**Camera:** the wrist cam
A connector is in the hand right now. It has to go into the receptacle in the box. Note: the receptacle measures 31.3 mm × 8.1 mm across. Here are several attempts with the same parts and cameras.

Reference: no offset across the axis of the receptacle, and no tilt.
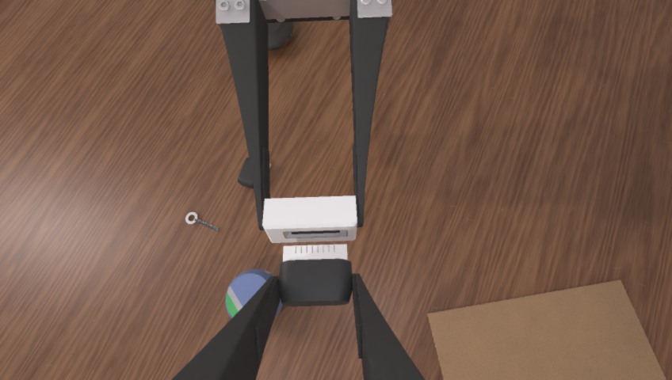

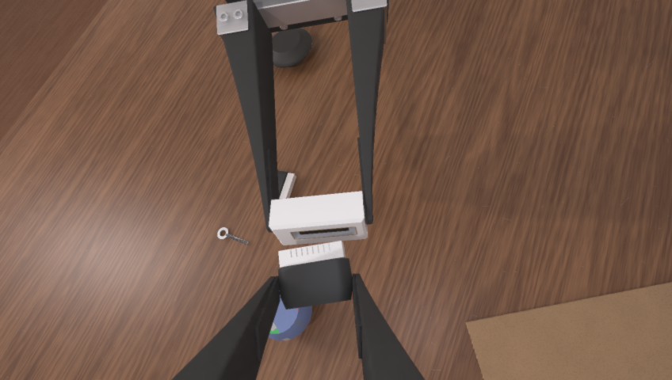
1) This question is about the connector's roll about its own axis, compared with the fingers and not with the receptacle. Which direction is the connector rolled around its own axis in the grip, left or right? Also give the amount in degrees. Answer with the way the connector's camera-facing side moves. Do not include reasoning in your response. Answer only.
7° left

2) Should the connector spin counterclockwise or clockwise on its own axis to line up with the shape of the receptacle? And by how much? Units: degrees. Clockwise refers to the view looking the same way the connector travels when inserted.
0°

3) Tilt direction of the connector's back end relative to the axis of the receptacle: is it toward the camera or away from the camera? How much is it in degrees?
15° away

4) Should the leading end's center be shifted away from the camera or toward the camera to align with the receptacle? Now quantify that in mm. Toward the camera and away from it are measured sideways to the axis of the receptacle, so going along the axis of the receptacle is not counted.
1.4 mm toward

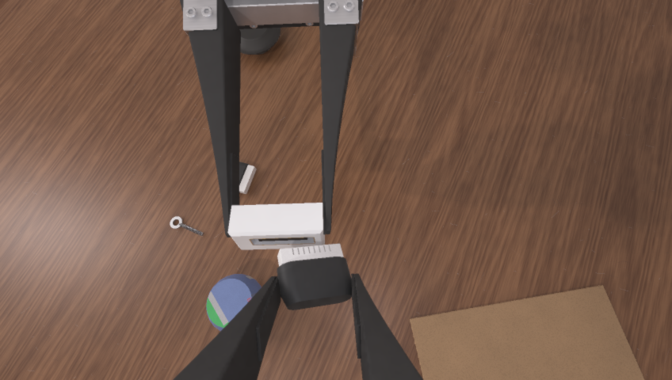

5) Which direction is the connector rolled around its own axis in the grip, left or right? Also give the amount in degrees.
18° right

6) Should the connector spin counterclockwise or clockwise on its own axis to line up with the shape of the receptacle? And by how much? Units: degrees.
18° counterclockwise

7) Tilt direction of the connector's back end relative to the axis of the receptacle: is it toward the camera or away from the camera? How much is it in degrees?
6° toward

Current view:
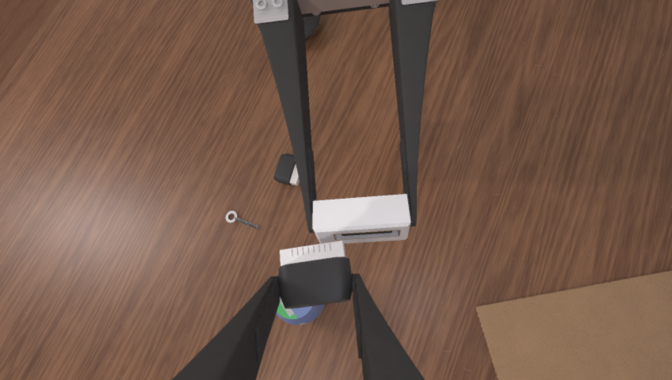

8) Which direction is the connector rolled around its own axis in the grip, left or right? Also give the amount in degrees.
7° left

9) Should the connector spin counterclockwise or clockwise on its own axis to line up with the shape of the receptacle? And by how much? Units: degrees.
2° clockwise

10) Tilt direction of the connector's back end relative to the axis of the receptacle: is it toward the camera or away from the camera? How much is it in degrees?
3° away

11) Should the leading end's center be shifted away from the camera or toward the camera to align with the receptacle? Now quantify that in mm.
2.0 mm toward

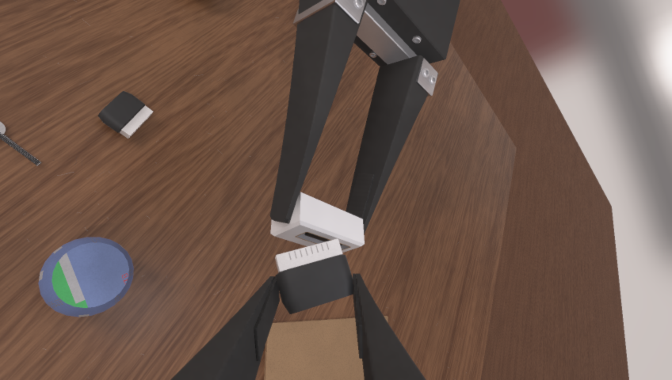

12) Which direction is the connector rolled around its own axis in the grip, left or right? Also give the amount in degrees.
14° right

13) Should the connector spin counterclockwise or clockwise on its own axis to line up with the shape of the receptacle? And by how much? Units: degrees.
35° clockwise

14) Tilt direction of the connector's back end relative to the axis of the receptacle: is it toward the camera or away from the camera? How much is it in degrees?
12° away

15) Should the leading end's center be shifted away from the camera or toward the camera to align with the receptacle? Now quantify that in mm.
9.1 mm away

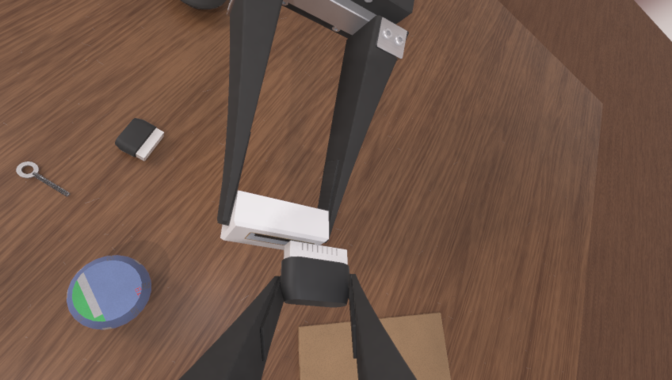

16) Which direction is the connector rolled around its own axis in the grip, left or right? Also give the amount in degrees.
31° right

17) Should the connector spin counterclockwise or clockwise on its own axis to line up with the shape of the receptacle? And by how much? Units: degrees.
1° clockwise

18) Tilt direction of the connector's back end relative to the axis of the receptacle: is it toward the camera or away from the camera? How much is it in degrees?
0°

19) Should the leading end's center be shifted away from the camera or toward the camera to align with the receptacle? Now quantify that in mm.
7.7 mm toward

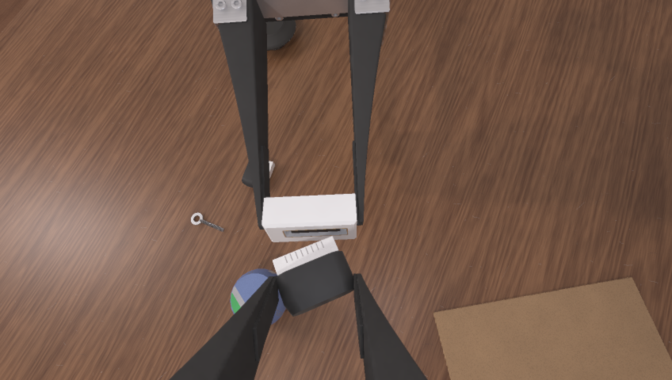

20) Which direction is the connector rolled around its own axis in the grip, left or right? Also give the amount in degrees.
1° right

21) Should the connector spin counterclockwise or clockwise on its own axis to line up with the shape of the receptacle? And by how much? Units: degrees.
2° counterclockwise

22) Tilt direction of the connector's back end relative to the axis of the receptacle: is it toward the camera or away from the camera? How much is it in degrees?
2° away

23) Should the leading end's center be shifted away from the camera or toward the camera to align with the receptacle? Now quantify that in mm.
0.5 mm toward

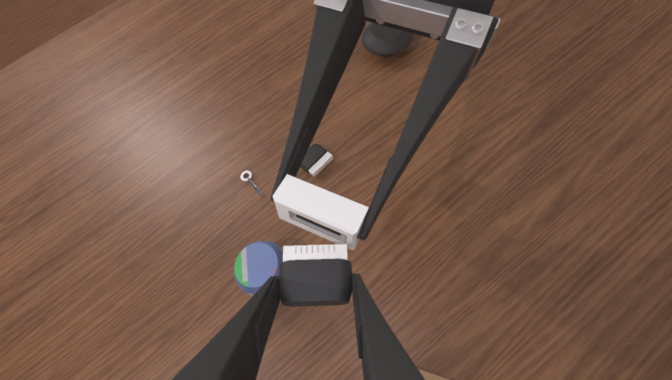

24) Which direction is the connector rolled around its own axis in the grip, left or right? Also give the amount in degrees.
0°

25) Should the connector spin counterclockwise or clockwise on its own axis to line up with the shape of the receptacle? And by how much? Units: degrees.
1° clockwise

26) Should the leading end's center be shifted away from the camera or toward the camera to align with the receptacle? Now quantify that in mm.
1.9 mm toward
